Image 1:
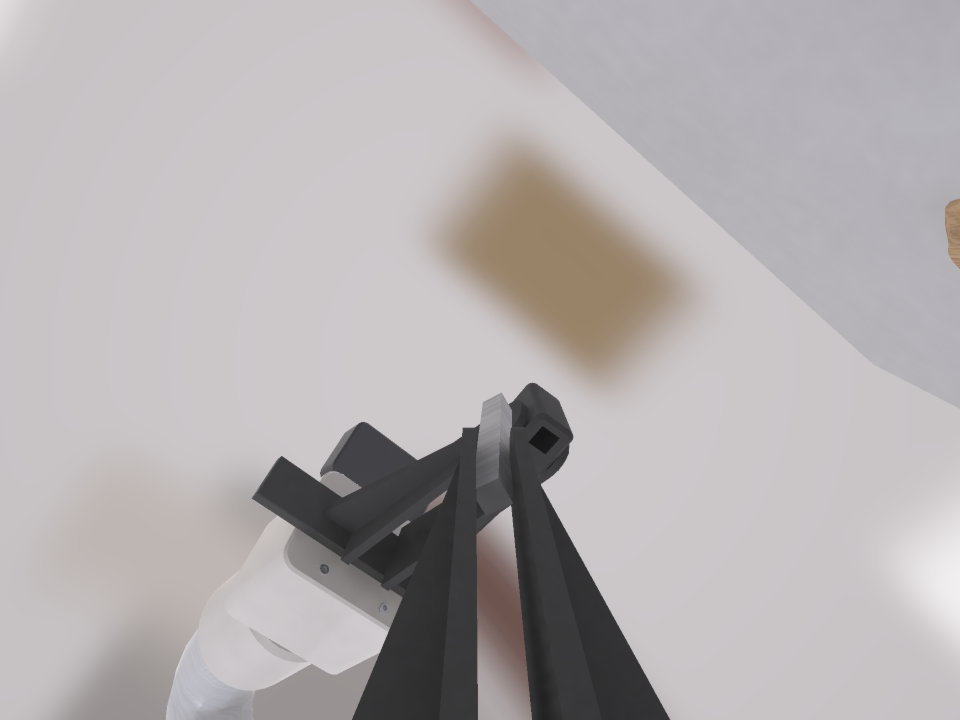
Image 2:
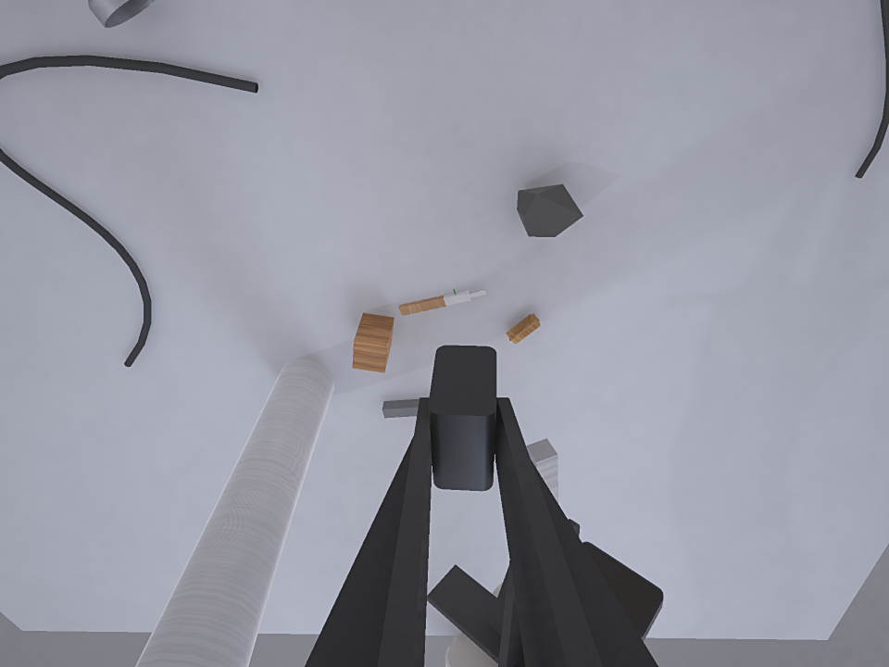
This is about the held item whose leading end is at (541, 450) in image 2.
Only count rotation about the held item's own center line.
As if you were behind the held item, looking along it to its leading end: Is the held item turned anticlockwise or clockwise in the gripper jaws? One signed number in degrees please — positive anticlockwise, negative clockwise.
29
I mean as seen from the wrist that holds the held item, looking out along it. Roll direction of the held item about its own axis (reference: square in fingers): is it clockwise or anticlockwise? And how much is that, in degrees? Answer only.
29° anticlockwise
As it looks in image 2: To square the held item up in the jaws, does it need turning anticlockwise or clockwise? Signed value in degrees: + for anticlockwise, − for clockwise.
29
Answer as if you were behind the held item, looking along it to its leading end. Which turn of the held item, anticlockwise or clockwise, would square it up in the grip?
clockwise
